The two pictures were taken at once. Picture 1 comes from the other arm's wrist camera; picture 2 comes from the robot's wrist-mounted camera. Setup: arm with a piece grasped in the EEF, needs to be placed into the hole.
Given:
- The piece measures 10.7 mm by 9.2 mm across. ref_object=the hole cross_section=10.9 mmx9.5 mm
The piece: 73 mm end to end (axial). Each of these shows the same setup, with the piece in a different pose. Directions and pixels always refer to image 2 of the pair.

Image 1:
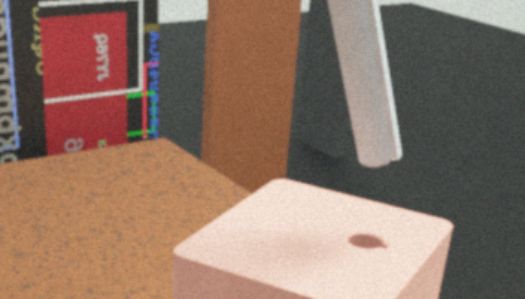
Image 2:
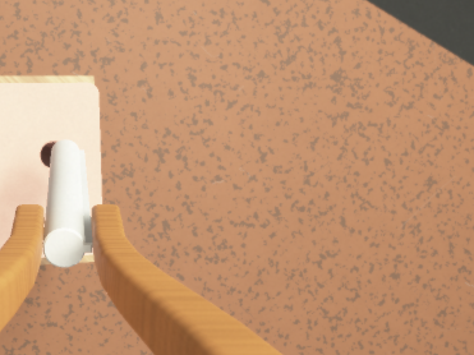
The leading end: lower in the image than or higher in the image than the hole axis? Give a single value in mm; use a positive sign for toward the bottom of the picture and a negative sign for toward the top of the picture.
0
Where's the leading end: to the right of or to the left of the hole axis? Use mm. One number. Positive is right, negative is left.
0
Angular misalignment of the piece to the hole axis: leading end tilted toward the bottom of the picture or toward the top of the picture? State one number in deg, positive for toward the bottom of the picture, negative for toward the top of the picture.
-18.1
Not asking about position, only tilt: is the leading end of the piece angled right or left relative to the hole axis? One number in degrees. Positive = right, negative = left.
10.2
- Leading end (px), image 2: [65, 152]
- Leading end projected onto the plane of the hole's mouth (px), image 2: [53, 155]

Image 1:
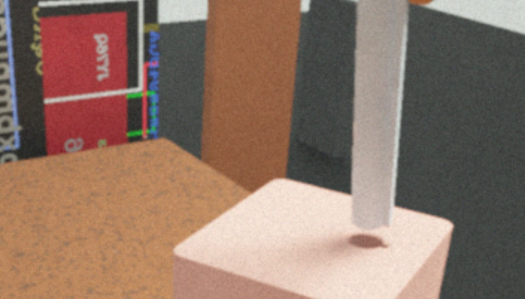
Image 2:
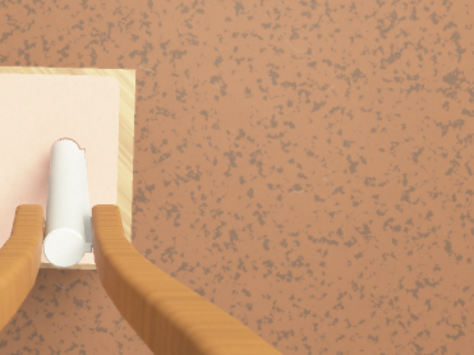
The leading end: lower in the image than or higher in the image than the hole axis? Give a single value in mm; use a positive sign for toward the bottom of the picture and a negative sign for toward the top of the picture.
0
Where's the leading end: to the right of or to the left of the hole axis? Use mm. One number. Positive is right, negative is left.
0
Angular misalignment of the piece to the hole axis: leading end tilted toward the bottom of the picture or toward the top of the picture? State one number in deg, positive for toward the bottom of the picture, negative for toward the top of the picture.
-17.2
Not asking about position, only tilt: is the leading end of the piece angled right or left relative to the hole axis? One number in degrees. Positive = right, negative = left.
-0.5
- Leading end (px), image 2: [65, 152]
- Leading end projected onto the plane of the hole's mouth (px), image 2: [65, 153]

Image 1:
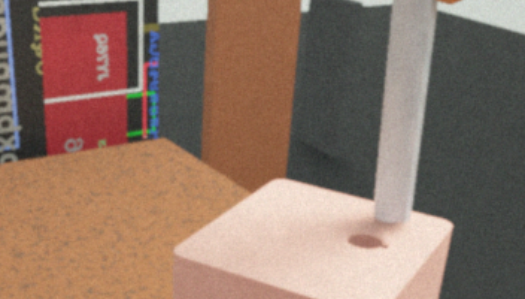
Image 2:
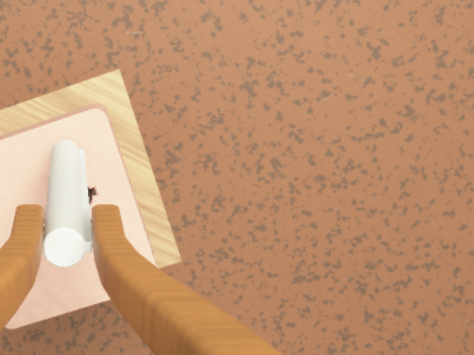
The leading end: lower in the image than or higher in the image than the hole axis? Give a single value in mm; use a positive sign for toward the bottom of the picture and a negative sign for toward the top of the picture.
-15
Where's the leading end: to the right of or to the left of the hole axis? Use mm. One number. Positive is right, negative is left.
-4
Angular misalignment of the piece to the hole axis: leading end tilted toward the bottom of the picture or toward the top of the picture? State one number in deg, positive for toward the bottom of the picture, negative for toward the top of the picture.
-9.4
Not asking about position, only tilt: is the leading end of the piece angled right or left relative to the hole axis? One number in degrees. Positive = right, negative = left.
-3.4
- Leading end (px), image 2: [65, 152]
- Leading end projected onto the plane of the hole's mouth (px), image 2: [65, 152]
